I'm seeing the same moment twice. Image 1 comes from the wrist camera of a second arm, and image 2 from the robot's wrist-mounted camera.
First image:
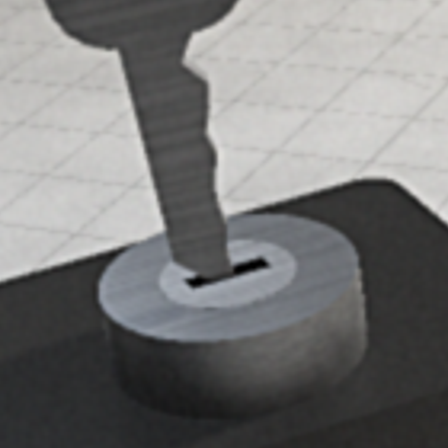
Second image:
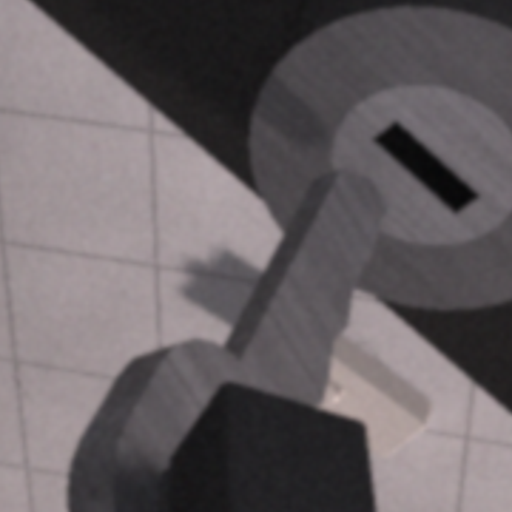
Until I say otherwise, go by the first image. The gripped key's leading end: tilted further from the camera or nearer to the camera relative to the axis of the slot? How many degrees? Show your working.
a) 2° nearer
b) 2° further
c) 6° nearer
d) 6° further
Leading end at [220, 272]
20 mm back along its center line: [178, 103]
If it were straight, that would be at [194, 97]
The difference has a component of 2.7 px nearer to the camera
At about 3.82 px/mm, that's 2.7 / 3.82 = 0.7 mm
Its tail end leans asin(0.7 / 20) = 2° that way, so its leading end points further from the camera
=> b
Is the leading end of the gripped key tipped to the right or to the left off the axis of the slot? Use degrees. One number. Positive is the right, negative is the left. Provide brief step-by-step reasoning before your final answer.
Leading end at [220, 272]
20 mm back along its center line: [178, 103]
If it were straight, that would be at [194, 97]
The difference has a component of 16.9 px to the left
At about 9.95 px/mm, that's 16.9 / 9.95 = 1.7 mm
Its tail end leans asin(1.7 / 20) = 5° that way, so its leading end points to the right
=> 5
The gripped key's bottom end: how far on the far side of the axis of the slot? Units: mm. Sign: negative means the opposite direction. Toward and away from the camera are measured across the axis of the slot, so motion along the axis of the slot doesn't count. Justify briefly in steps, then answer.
The first image: leading end at [220, 272], slot at [227, 273]
The second image: leading end at [367, 198], slot at [426, 167]
Let g be the gap along the axis, d the offset away from the first image's camera, and s the offset to the right in the first image
s ≈ -0.7 mm
In the first image it looks 0.2 mm out along the axis: 0.88 g + 0.47 d = 0.2
In the second image it looks 3.5 mm out along the axis: 0.59 g - 0.54 d + 0.59 s = 3.5
Solving: g = 2.6 mm, d = -4.4 mm
=> -4.4
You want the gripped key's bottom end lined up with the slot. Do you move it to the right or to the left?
Right
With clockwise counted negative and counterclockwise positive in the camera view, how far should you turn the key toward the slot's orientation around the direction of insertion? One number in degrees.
+17°
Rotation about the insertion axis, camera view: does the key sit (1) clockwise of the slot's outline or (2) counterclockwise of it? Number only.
1
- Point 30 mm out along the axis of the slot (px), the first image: [188, 13]
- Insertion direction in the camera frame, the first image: [0.15, 0.91, 0.38]
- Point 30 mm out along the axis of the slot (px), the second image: [348, 431]
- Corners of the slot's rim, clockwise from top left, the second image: [372, 139], [396, 119], [480, 195], [455, 214]
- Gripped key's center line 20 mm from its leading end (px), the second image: [290, 352]
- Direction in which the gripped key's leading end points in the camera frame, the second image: [0.33, -0.62, 0.71]
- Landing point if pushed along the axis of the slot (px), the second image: [373, 179]
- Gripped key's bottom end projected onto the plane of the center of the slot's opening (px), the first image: [224, 293]
